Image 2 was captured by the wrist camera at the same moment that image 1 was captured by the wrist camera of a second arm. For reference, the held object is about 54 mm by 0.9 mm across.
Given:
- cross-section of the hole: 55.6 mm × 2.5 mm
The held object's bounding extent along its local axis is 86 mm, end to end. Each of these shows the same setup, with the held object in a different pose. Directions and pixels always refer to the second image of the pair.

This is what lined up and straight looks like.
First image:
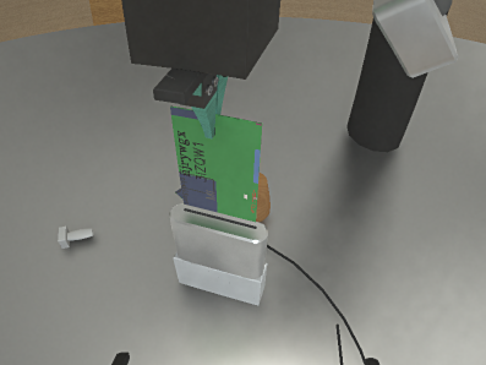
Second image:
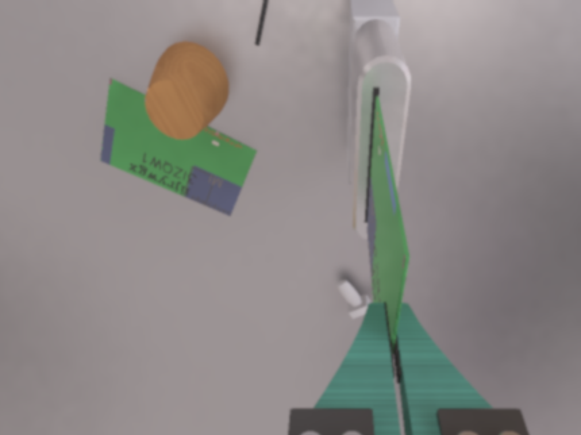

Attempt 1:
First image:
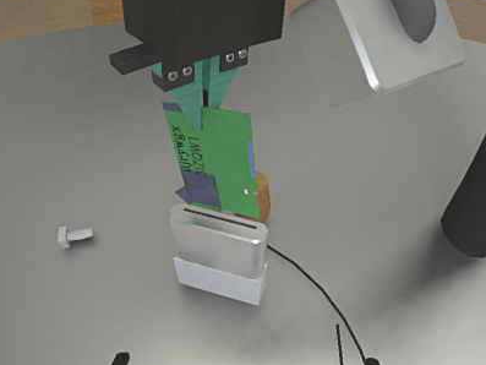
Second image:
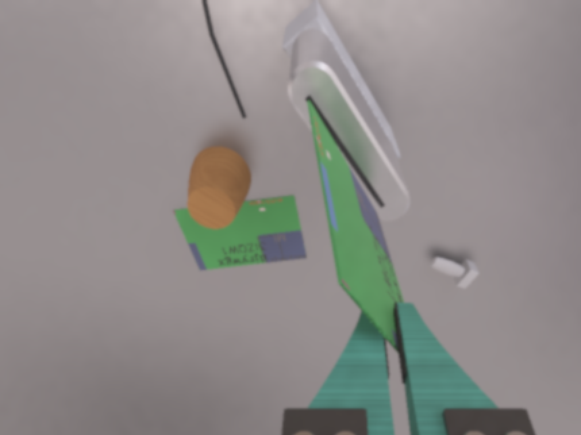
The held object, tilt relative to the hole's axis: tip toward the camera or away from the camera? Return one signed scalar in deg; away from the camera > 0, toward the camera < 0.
-5

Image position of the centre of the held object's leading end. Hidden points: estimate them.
x=346, y=163

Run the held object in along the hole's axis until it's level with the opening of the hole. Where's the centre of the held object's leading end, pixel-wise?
x=344, y=150

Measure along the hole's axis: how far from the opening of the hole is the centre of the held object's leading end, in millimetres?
11.7 mm

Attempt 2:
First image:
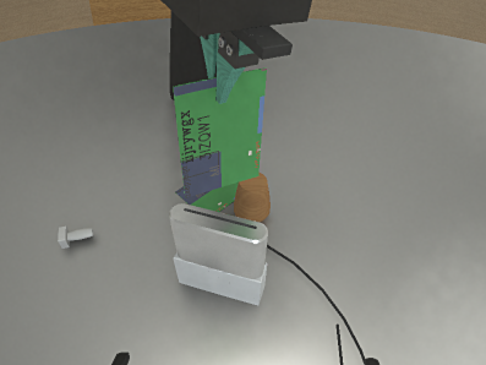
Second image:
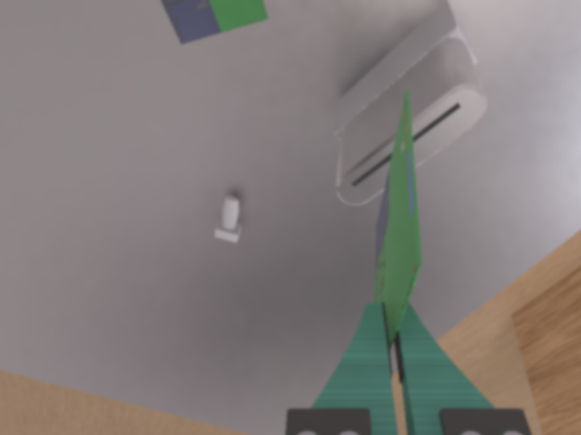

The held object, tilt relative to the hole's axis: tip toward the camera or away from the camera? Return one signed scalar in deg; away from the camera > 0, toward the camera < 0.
1

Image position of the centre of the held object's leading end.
x=390, y=165

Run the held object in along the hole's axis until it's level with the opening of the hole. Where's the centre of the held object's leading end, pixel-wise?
x=389, y=133

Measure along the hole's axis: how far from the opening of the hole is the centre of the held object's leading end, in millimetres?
24.7 mm

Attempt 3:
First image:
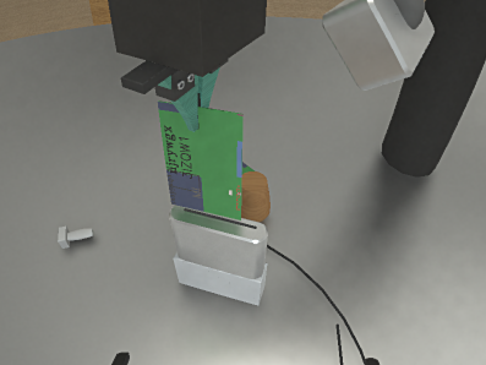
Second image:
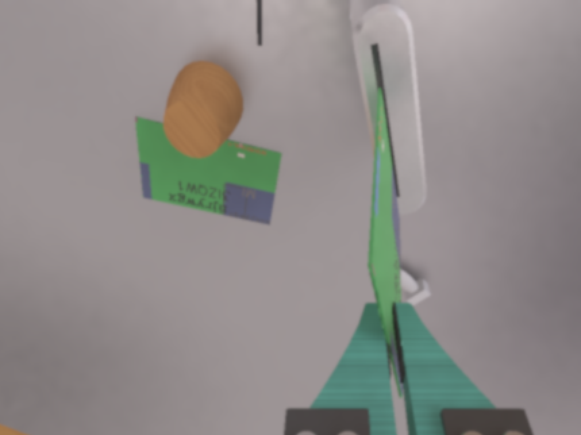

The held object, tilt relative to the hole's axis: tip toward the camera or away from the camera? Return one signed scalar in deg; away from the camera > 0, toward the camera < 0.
-2

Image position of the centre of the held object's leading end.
x=390, y=162

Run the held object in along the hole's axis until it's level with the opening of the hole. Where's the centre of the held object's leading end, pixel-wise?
x=389, y=159

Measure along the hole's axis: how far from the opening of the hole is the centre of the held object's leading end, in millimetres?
2.7 mm
